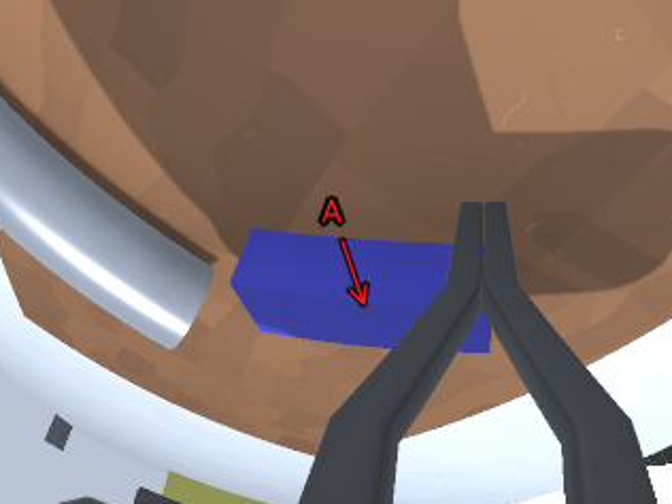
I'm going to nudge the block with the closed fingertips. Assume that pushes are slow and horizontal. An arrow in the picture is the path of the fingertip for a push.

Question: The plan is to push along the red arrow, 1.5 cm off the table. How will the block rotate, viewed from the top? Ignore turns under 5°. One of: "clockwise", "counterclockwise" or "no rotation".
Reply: no rotation
